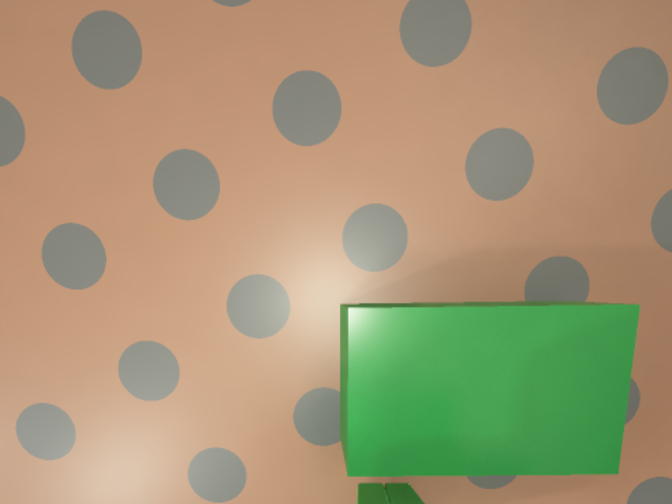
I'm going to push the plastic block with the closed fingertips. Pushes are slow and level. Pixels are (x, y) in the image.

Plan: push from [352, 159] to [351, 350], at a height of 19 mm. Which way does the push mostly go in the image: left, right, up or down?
down

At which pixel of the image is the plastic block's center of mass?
[466, 381]

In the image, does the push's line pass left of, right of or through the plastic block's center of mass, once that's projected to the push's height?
Left of it

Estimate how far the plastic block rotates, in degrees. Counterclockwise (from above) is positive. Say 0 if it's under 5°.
24
